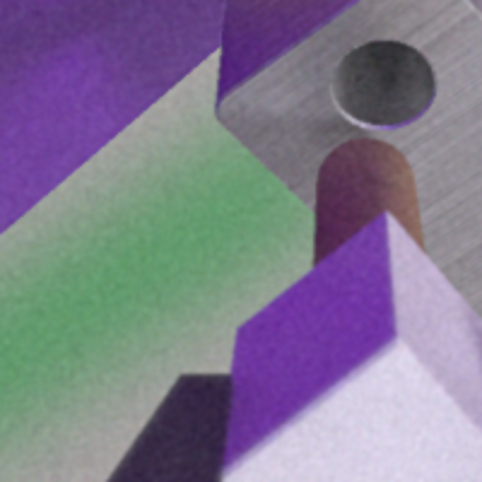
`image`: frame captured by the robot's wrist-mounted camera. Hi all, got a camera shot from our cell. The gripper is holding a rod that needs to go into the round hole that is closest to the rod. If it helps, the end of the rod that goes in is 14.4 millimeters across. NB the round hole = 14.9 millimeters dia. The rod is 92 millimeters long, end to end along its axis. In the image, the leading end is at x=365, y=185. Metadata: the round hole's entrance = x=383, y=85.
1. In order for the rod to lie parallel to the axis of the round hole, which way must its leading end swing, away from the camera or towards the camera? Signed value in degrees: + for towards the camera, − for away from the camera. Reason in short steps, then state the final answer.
If it were straight, the rod would be seen about 36° from end-on
It's seen about 18° from end-on
Its tail end leans 36 - 18 = 18° towards the camera, so its leading end points away from the camera
=> 18
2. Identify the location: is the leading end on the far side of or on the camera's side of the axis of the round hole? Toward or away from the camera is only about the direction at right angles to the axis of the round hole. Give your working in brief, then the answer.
Leading end at x=365, y=185, round hole at x=383, y=85
Gap along the axis ≈ 10.1 mm
Pushed straight in, it lands at x=364, y=145
Its miss has a component of 58.7 px away from the camera
Scale that way ≈ 5.61 px/mm
Offset = 58.7 / 5.61 = 10.5 mm
=> Far side
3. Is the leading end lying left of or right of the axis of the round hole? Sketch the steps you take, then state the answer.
Leading end at x=365, y=185, round hole at x=383, y=85
Gap along the axis ≈ 10.1 mm
Pushed straight in, it lands at x=364, y=145
Its miss has a component of 21.9 px left
Scale that way ≈ 6.75 px/mm
Offset = 21.9 / 6.75 = 3.2 mm
=> Left
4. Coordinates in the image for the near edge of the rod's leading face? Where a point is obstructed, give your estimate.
x=363, y=137
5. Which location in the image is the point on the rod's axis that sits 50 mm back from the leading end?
x=372, y=317
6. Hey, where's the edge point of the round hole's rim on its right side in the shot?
x=433, y=83
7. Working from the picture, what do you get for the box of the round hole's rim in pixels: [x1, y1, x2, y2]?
[332, 42, 434, 127]
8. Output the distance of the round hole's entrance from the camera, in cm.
24.4 cm
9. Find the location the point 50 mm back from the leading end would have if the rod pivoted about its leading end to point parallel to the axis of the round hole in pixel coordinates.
x=374, y=432
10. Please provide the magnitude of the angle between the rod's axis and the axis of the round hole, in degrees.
18°
